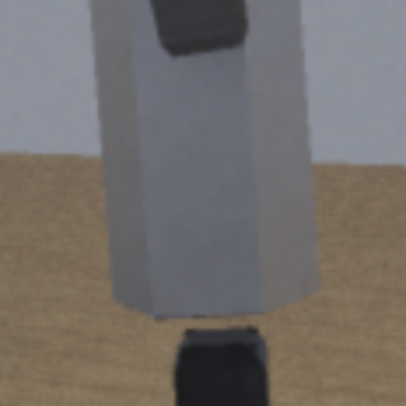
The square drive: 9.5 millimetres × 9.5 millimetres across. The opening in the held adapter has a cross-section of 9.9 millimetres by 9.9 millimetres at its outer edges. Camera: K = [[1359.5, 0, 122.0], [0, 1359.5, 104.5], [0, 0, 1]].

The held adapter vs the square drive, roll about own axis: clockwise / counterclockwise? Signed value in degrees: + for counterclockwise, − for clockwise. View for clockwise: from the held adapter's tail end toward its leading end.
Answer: -2
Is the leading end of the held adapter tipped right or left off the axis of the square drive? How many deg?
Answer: 0°
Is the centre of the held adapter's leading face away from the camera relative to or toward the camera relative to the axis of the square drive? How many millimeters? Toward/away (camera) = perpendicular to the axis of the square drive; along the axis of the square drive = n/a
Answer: Away, 1 mm
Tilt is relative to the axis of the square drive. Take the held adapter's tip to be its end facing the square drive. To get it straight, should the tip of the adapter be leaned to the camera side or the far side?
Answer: Lean it 4° to the far side.
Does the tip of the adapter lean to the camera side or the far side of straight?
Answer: It leans to the camera side, by 4°.
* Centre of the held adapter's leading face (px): [215, 298]
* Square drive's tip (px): [219, 336]
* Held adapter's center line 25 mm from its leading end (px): [198, 59]
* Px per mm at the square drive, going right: 9.7
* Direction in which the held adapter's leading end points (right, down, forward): [0.08, 1.00, 0.05]
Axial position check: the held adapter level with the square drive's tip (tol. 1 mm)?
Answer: No
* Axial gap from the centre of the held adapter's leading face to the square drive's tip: 4 mm
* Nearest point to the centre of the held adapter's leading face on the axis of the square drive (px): [216, 302]
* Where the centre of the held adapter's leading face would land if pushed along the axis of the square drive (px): [218, 332]
